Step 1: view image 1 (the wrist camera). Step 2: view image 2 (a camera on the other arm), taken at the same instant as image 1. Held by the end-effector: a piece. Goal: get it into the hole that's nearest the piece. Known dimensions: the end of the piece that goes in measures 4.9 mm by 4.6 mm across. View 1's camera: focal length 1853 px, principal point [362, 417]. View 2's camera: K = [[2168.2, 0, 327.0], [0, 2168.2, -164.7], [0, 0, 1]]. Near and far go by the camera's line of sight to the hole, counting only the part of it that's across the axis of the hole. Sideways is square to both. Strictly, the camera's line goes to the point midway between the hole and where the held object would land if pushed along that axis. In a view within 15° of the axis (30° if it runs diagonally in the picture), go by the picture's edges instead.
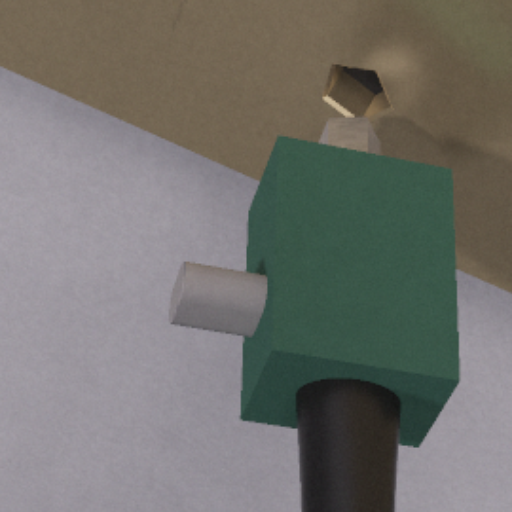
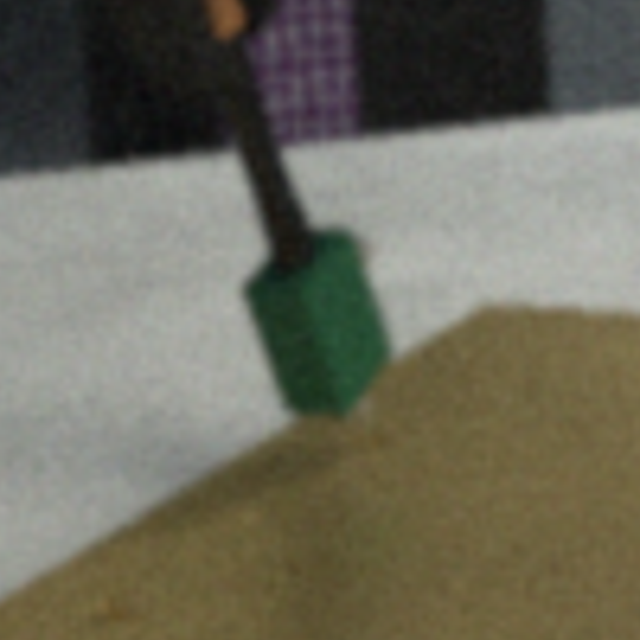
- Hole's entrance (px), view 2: [368, 439]
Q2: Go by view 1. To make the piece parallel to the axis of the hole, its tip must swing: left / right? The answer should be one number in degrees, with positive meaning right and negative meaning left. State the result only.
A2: 22
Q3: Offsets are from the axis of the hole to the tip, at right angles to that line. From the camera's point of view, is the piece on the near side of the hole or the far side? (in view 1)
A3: The far side.
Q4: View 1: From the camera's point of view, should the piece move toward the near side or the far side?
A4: Toward the near side.
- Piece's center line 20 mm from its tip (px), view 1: [348, 344]
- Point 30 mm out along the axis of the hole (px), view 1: [203, 353]
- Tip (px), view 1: [348, 134]
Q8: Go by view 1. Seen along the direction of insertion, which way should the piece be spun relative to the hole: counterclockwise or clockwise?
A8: It should be spun counterclockwise.
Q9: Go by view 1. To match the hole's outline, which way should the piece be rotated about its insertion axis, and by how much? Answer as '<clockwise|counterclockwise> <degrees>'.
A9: counterclockwise 5
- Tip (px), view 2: [353, 418]
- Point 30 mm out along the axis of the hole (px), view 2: [355, 209]
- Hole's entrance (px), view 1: [356, 94]
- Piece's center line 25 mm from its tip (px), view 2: [296, 257]
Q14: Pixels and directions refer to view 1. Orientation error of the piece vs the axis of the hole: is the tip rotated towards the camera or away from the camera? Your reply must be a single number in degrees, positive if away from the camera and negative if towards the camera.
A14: -1
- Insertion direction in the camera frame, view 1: [0.35, -0.70, 0.63]
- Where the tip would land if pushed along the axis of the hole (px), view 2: [354, 439]
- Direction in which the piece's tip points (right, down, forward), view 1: [0.00, -0.84, 0.54]
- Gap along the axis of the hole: 2.7 mm
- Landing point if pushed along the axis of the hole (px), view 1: [361, 113]
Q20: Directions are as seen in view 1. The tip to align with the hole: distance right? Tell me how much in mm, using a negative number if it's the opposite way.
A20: -1.0
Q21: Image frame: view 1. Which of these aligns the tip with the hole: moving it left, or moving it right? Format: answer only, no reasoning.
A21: Left
